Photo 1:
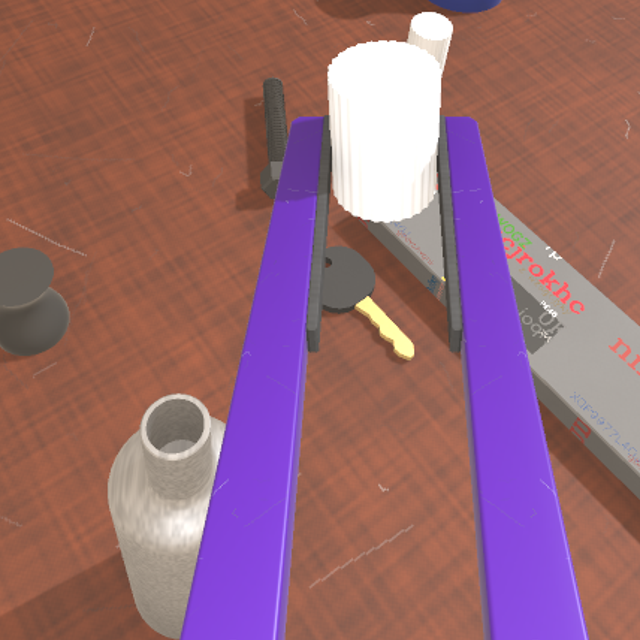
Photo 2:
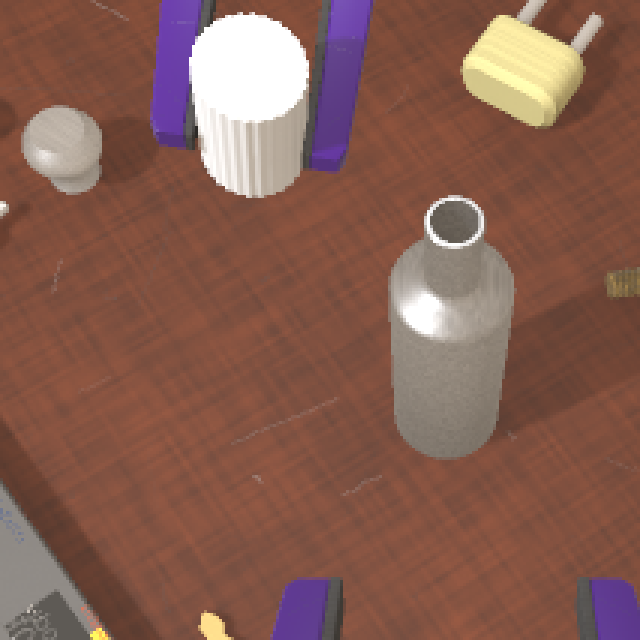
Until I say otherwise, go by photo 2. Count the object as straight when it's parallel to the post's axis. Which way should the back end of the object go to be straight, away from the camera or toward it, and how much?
Away from the camera, 9 degrees.
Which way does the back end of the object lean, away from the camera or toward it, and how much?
Toward the camera, 9 degrees.
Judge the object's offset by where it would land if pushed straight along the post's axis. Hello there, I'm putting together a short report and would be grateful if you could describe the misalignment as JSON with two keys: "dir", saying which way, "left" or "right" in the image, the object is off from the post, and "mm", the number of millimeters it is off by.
{"dir": "left", "mm": 35.9}
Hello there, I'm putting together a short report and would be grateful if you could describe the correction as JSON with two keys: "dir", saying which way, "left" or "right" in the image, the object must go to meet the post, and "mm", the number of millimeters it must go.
{"dir": "right", "mm": 35.9}
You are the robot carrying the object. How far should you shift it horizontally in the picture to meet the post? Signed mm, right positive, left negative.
+35.9 mm
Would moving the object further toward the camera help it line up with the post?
No
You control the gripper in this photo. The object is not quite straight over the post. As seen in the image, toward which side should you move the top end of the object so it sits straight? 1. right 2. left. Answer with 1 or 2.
2
